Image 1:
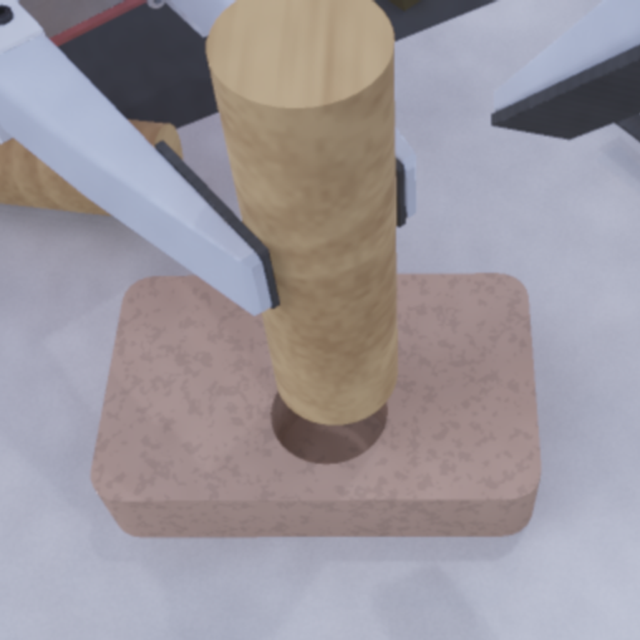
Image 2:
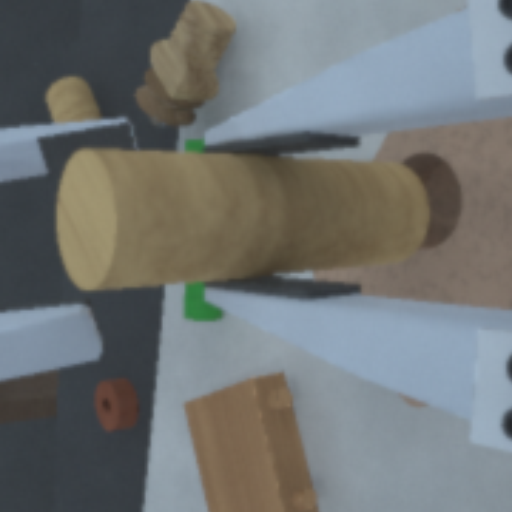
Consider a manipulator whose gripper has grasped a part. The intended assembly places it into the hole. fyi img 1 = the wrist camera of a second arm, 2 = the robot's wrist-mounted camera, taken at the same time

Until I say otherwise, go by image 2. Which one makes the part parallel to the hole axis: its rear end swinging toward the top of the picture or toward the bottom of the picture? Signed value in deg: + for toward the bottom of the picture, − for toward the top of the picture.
-1
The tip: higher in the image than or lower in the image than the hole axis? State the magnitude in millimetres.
lower, 3 mm
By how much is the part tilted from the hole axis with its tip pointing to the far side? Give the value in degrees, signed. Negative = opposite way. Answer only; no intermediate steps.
-1
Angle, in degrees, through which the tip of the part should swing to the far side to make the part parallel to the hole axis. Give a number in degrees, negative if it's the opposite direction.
1
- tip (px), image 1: (336, 371)
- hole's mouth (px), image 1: (329, 411)
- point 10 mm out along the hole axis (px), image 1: (325, 389)
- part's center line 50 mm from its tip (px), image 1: (320, 221)
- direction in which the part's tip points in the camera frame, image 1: [0.00, 0.51, 0.86]
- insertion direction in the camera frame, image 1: [0.02, 0.51, 0.86]
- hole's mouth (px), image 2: (422, 200)
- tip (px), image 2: (389, 212)
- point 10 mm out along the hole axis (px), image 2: (401, 200)
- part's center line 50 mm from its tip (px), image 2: (245, 216)
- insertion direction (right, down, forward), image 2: [0.86, 0.01, 0.50]
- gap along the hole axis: 15 mm
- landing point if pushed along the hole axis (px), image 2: (421, 212)
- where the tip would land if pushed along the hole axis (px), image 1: (341, 405)
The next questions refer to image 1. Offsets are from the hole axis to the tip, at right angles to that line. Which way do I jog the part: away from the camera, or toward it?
toward
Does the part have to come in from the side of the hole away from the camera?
Yes
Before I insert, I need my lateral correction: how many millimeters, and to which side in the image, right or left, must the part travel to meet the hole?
3 mm, left
